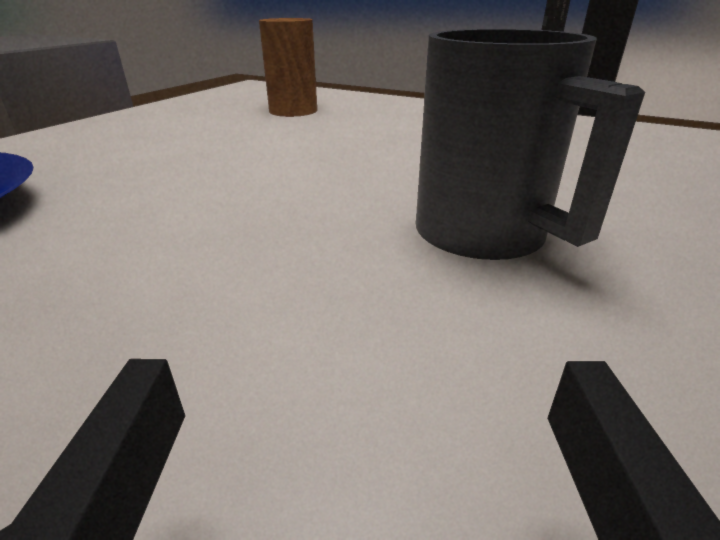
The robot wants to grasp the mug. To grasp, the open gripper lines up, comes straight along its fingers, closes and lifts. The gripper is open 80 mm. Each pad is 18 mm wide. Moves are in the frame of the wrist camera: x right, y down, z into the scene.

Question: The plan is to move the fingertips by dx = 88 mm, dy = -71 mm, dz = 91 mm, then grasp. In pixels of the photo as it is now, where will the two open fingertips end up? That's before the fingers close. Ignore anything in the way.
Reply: (477, 160) and (670, 160)

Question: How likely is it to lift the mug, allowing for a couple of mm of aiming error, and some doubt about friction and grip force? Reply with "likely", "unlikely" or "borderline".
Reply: likely

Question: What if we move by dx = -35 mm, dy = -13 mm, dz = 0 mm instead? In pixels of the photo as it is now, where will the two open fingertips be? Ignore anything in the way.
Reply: (13, 330) and (390, 331)

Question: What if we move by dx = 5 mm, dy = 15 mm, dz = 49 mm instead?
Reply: (255, 395) and (503, 396)

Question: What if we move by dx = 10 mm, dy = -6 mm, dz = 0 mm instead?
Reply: (223, 359) and (602, 361)

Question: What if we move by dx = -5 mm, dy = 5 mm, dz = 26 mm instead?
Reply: (198, 382) and (495, 384)
